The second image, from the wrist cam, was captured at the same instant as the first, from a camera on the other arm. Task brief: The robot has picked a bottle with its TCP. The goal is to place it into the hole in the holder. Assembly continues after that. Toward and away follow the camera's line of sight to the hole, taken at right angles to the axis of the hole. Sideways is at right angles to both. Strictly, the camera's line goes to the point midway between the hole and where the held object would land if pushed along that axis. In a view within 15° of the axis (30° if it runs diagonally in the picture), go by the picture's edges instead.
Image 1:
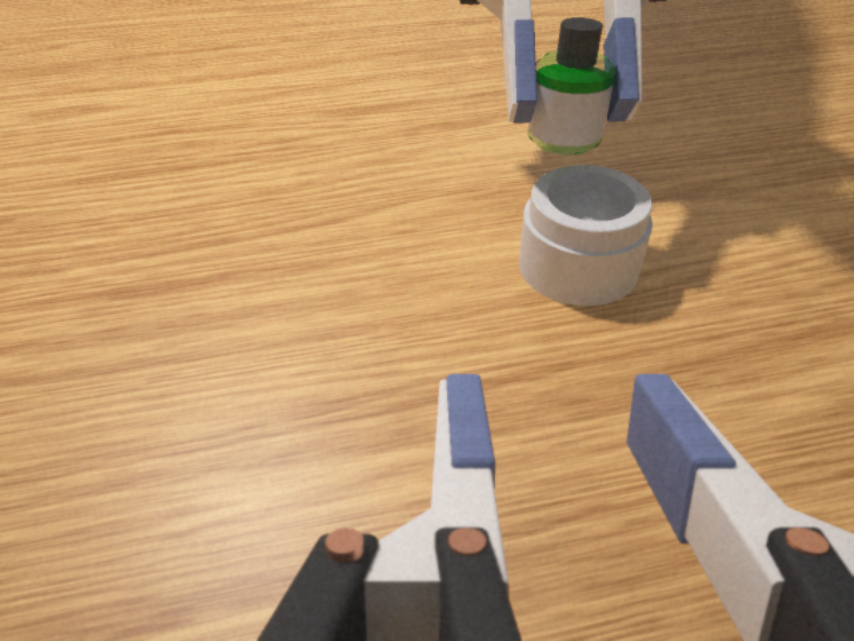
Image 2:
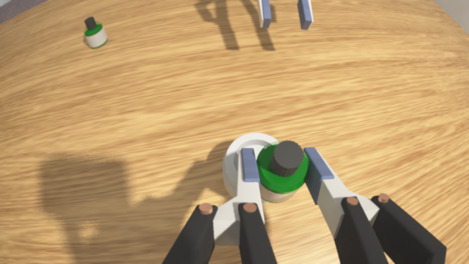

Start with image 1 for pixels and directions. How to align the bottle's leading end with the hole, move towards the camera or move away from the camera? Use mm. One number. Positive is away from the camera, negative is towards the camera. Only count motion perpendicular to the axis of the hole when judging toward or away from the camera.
-16.6
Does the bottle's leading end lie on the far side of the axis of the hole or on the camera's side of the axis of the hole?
far side
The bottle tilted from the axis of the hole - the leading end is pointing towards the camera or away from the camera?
towards
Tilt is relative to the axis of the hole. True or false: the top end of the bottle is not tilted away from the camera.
False
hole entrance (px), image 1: [591, 195]
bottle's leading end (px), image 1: [563, 139]
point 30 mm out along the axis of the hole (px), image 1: [606, 117]
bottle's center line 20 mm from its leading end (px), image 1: [572, 86]
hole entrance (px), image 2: [257, 160]
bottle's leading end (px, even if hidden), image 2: [275, 181]
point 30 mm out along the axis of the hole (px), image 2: [262, 137]
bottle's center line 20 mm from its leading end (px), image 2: [281, 170]
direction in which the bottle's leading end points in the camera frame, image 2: [0.02, 0.50, 0.87]
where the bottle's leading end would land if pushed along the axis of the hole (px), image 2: [272, 187]
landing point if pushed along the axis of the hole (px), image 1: [559, 167]
